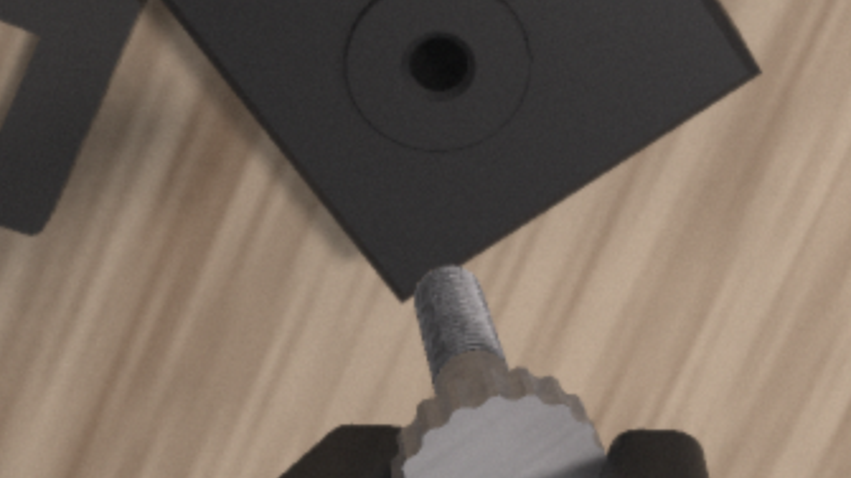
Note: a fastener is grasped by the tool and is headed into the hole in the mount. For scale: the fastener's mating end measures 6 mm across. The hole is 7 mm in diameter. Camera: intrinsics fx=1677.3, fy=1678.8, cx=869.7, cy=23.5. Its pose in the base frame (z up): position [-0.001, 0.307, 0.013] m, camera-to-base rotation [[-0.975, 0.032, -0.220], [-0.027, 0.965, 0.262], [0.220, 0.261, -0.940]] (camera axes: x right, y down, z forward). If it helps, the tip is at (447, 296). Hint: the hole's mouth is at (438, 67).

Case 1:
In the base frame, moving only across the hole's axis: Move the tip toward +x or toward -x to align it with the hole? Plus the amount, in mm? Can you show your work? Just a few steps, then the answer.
Move to the right ≈ -2.2 mm, along [-1.00, 0.09, 0.00]
Move further from the camera ≈ -1.3 mm, along [0.09, 1.00, 0.00]
x: -2.2 × -1.0 + -1.3 × 0.09 = 2.1 mm
Final answer: 2.1 mm +x

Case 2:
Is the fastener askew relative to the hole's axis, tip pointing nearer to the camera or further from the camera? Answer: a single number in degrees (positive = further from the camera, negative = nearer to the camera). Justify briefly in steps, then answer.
If it were straight, the fastener would be seen about 24° from end-on
It's seen about 23° from end-on
Its tail end leans 24 - 23 = 1° nearer to the camera, so its tip points further from the camera
Final answer: 1

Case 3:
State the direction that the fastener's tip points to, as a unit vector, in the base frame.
[0.12, 0.02, -0.99]

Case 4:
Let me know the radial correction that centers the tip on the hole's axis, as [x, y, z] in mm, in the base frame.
[2.1, -1.5, 0.0]

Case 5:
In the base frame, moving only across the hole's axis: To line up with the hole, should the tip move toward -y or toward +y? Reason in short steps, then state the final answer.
Move to the right ≈ -2.2 mm, along [-1.00, 0.09, 0.00]
Move further from the camera ≈ -1.3 mm, along [0.09, 1.00, 0.00]
y: -2.2 × 0.09 + -1.3 × 1.0 = -1.5 mm
Final answer: -y

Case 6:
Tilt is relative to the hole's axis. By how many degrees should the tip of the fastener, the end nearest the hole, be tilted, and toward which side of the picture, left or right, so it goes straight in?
7° to the right

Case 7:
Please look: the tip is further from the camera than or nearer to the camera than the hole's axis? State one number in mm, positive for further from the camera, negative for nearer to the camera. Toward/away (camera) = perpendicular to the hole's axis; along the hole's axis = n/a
1.3

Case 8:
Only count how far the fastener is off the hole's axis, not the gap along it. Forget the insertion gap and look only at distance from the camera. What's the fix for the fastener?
Move it toward the camera.

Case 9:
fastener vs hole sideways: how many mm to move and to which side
2.2 mm, left

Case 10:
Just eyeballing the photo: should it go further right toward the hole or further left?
It should go further left.

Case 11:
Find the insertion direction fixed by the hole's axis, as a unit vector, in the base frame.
[0.00, 0.00, -1.00]

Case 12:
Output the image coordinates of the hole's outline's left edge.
(409, 65)

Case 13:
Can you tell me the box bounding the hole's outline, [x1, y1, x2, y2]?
[409, 39, 467, 94]

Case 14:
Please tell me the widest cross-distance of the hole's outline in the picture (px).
59

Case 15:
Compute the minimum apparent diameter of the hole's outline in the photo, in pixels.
54

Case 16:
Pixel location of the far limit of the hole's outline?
(437, 94)

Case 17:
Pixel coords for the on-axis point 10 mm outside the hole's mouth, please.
(436, 91)

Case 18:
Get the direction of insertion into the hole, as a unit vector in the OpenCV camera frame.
[-0.22, -0.26, 0.94]

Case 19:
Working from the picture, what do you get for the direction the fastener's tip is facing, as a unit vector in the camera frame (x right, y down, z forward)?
[-0.34, -0.23, 0.91]

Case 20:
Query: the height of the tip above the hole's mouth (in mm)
65.2

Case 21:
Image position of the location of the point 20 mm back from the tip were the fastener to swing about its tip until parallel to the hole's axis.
(443, 405)

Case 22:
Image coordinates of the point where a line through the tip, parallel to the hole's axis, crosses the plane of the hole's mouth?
(456, 77)

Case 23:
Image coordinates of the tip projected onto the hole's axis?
(422, 282)
